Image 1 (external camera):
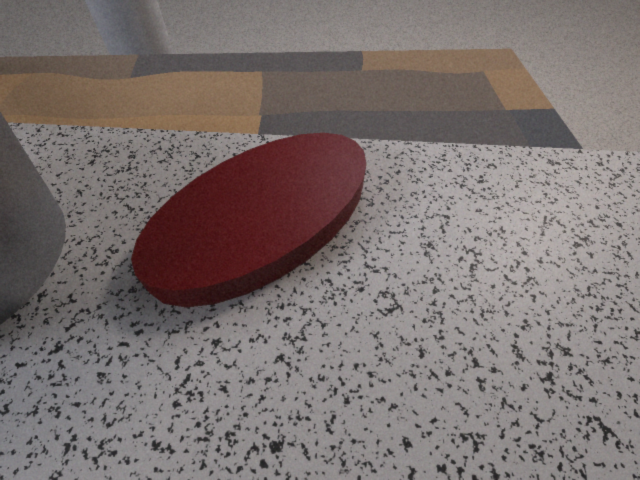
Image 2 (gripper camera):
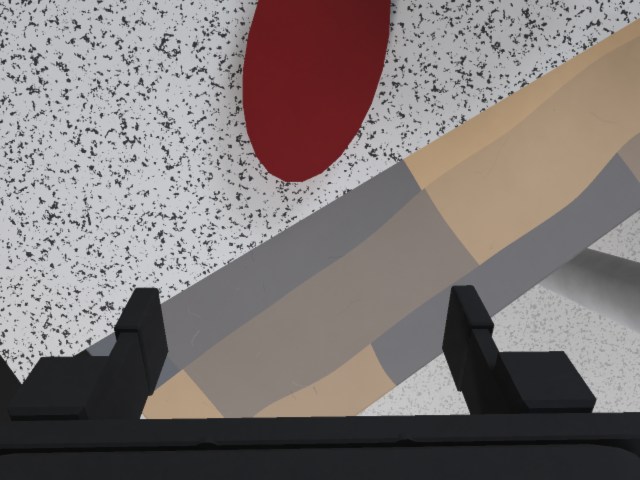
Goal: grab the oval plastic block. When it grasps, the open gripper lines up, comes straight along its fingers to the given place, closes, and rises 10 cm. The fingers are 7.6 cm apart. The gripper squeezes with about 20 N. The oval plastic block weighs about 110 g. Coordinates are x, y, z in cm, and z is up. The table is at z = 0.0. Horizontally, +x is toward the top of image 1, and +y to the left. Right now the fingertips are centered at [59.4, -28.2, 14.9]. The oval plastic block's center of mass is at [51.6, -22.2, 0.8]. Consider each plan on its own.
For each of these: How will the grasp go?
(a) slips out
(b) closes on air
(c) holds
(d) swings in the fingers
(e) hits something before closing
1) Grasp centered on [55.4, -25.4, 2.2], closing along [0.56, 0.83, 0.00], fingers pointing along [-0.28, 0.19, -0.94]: b
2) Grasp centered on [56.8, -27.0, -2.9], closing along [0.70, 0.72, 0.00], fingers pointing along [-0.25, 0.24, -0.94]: e
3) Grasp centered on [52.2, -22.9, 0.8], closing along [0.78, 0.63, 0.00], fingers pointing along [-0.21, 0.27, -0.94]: c
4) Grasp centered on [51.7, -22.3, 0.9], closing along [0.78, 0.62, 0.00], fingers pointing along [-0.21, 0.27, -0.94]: c
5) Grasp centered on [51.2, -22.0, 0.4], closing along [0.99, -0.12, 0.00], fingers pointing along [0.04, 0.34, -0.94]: e
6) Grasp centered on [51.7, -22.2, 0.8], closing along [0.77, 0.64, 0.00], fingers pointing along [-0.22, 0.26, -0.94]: c
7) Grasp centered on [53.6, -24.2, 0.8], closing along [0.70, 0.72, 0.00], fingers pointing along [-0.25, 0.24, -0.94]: c
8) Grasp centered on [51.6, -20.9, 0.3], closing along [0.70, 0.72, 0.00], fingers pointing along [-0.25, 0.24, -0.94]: e
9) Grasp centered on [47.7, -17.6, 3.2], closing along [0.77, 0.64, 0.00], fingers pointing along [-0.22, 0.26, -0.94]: b
